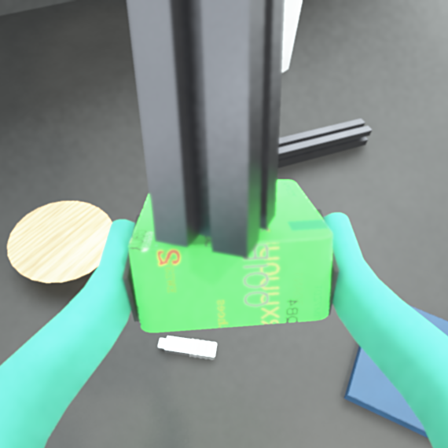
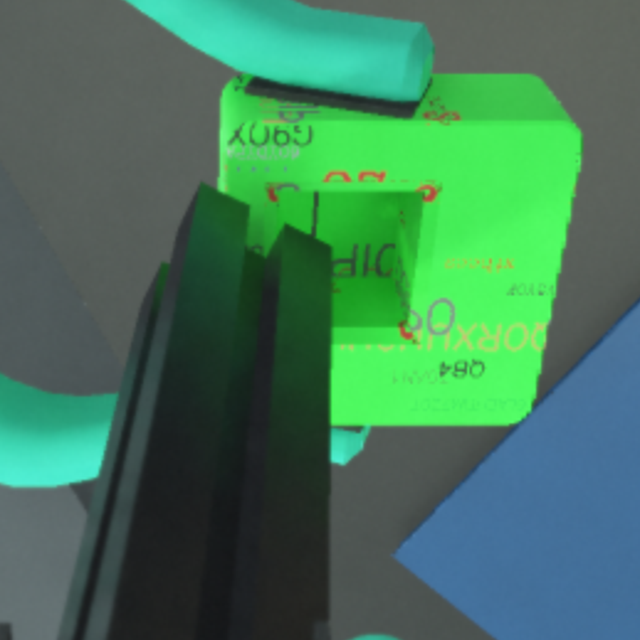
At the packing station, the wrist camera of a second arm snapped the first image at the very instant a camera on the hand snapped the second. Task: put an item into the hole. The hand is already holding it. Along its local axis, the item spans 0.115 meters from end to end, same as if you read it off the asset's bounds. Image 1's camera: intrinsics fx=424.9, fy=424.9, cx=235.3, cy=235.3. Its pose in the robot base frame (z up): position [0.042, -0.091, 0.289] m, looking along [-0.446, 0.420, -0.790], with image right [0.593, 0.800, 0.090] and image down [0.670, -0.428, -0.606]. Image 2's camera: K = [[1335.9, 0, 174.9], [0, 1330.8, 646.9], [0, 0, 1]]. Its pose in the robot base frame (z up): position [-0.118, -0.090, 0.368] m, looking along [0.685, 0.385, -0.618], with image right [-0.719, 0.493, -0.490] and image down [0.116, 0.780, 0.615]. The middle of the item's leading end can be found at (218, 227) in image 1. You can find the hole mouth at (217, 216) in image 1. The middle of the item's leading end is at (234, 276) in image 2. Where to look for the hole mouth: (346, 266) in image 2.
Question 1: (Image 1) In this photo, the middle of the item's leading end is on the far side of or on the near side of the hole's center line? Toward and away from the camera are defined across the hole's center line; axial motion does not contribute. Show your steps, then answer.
Image 1: tip at (218, 227), hole at (217, 216)
Image 2: tip at (234, 276), hole at (346, 266)
Let g be the gap along the axis, d the offset away from image 1's camera, and s the offset to the right in image 1
s ≈ 0.1 mm
In image 1 it looks -2.5 mm out along the axis: 0.94 g + 0.35 d = -2.5
In image 2 it looks -15.2 mm across the axis (right is positive): 0.94 d - 0.33 s = -15.2
Solving: g = 3.3 mm, d = -16.1 mm
So: Near side

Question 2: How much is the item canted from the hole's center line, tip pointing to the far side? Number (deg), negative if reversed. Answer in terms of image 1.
6

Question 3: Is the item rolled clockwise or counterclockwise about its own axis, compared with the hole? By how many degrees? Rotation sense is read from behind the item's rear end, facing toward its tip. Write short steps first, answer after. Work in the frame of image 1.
Across its tip, its midline runs from (177, 220) to (263, 235)
Matched to the hole, that would run from (172, 229) to (264, 225)
So it's rolled about 24° clockwise
So: 24 deg clockwise

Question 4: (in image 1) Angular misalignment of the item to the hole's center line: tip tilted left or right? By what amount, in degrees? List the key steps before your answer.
Tip at (218, 227)
30 mm back along its center line: (214, 81)
If it were straight, that would be at (209, 80)
The difference has a component of 4.0 px right
At about 5.41 px/mm, that's 4.0 / 5.41 = 0.7 mm
Its rear end leans asin(0.7 / 30) = 1° that way, so its tip points left
So: 1 deg left
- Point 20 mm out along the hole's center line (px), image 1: (212, 136)
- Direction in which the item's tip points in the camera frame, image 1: [0.01, 0.88, 0.48]
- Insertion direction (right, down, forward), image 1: [0.04, 0.92, 0.39]
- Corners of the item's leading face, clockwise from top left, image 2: (200, 181), (332, 246), (265, 362), (140, 304)
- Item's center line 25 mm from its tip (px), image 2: (222, 362)
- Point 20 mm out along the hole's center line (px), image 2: (363, 329)
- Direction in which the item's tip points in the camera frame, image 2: [0.09, -0.65, 0.76]
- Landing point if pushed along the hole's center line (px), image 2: (233, 266)
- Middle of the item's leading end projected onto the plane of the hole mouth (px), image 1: (219, 241)
